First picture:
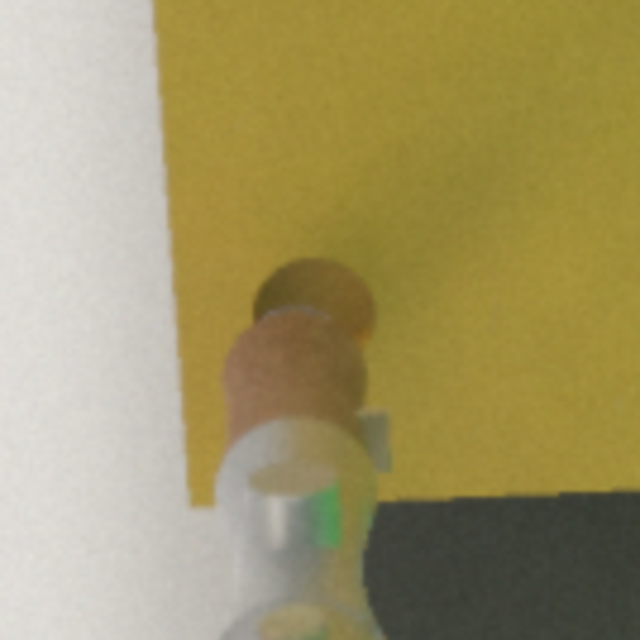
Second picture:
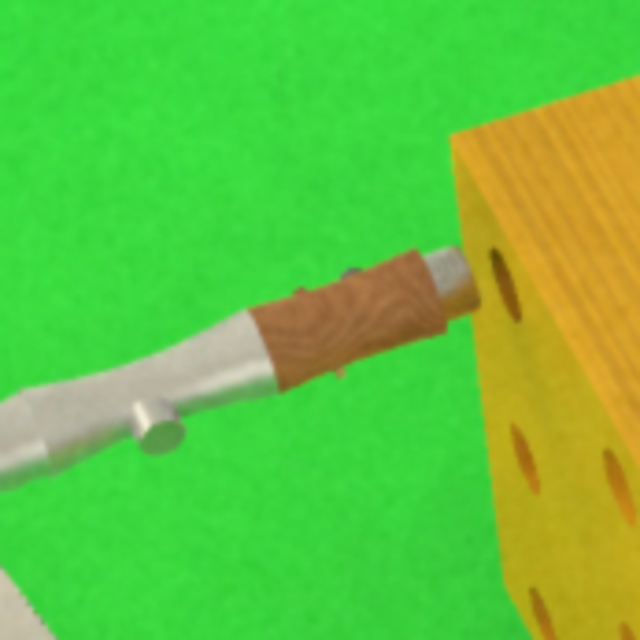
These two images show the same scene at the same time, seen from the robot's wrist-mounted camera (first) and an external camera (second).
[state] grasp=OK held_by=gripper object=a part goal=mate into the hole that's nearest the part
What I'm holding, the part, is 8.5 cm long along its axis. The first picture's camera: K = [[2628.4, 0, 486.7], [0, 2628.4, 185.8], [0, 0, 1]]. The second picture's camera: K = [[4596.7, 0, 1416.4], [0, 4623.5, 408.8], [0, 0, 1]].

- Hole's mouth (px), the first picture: (314, 315)
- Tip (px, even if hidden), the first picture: (295, 356)
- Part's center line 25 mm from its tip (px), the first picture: (296, 467)
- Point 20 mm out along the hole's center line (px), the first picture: (307, 398)
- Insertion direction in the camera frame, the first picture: [-0.03, -0.30, 0.95]
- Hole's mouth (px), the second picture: (505, 285)
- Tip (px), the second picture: (467, 277)
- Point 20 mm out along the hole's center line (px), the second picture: (368, 330)
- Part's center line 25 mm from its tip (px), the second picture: (296, 339)
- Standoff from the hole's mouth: 4.6 mm
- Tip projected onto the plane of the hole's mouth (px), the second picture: (499, 266)
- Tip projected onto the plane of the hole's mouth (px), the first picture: (296, 338)
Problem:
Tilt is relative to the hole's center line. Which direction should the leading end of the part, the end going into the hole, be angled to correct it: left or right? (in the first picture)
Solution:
right
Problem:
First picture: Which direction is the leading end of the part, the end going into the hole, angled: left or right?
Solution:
left
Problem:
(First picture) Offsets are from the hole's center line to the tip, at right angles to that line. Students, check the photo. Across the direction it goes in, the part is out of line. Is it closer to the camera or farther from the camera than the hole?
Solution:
Farther
